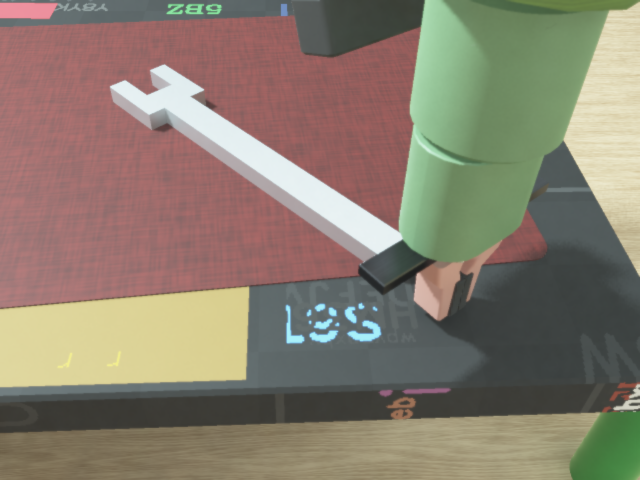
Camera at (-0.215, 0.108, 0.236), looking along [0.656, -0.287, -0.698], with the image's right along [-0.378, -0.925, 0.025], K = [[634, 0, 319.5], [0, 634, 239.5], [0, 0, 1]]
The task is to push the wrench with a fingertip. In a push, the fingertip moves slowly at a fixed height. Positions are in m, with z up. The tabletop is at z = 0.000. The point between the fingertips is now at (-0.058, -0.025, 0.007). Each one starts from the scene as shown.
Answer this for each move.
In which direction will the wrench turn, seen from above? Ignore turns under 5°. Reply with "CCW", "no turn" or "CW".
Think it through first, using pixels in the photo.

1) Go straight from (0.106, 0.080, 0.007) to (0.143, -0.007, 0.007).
Center of mass: (239, 151)
Path: (150, 151) to (268, 93)
Looking along the push, its line passes 0.036 m left of the center of mass.
Pushing on the left turns it clockwise.
Answer: CW

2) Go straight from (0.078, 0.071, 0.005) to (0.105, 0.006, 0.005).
Center of mass: (239, 151)
Path: (176, 177) to (268, 129)
Looking along the push, its line passes 0.006 m left of the center of mass.
Pushing on the left turns it clockwise.
Answer: CW

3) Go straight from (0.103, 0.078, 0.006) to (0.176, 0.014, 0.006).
Center of mass: (239, 151)
Path: (155, 154) to (224, 76)
Looking along the push, its line passes 0.045 m left of the center of mass.
Pushing on the left turns it clockwise.
Answer: CW

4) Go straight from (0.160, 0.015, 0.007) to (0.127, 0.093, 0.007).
Center of mass: (239, 151)
Path: (230, 87) to (121, 136)
Looking along the push, its line passes 0.060 m right of the center of mass.
Pushing on the right turns it counterclockwise.
Answer: CCW

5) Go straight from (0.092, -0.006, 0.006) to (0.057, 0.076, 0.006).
Center of mass: (239, 151)
Path: (293, 136) to (175, 200)
Looking along the push, its line passes 0.011 m left of the center of mass.
Pushing on the left turns it clockwise.
Answer: CW
